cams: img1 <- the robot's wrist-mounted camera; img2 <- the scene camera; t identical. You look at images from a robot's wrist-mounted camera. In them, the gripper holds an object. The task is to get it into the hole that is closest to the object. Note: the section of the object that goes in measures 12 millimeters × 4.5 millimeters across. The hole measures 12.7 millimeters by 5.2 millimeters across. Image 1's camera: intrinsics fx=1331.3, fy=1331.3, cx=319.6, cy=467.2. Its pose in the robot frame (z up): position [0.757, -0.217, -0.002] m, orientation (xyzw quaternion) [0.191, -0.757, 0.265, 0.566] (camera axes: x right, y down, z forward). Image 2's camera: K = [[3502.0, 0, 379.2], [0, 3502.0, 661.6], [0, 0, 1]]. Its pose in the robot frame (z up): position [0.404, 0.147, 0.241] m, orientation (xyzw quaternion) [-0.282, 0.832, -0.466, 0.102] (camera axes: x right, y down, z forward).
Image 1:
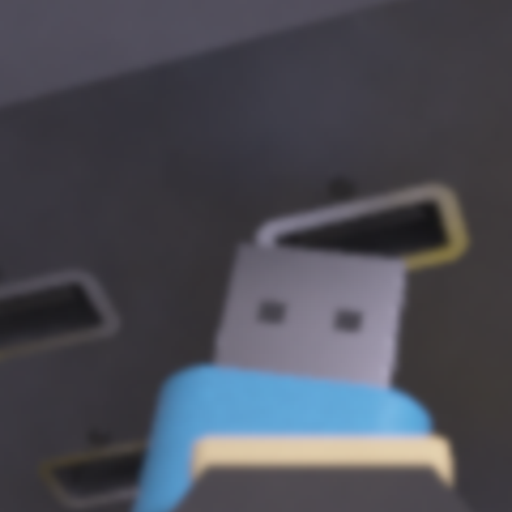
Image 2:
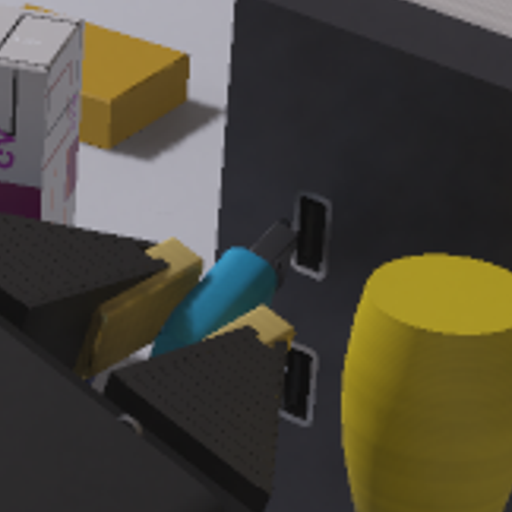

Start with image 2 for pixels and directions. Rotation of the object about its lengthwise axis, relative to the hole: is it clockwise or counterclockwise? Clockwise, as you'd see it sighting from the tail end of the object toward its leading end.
Clockwise

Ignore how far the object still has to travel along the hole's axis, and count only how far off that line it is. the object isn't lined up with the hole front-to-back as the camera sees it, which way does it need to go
forward, toward the camera

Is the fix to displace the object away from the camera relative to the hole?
No

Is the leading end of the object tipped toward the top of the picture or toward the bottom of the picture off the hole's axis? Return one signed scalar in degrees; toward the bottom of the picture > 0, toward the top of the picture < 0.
-13

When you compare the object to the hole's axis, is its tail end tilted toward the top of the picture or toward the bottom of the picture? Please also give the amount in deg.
Down, 13°
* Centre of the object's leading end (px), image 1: (322, 268)
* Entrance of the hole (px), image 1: (362, 240)
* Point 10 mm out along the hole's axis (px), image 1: (366, 337)
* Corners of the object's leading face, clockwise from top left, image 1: (237, 240), (406, 259), (404, 296), (241, 278)
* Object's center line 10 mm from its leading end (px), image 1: (301, 387)
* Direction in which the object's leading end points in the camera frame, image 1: [0.14, -0.88, 0.46]
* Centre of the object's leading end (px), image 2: (280, 252)
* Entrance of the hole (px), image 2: (311, 234)
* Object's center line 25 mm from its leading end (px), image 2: (206, 334)
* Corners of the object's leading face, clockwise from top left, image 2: (277, 219), (300, 233), (284, 284), (261, 270)
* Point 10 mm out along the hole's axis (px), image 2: (275, 253)
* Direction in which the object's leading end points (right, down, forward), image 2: [0.46, -0.61, 0.65]
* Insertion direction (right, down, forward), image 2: [0.56, -0.41, 0.72]
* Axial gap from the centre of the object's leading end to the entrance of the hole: 4.8 mm
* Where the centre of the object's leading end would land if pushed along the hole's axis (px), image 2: (297, 242)
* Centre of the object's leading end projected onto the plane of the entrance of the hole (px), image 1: (321, 223)

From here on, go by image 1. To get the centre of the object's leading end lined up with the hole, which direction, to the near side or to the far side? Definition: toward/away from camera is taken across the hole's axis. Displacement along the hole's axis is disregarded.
Far side

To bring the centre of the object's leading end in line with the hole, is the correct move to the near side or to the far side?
Far side
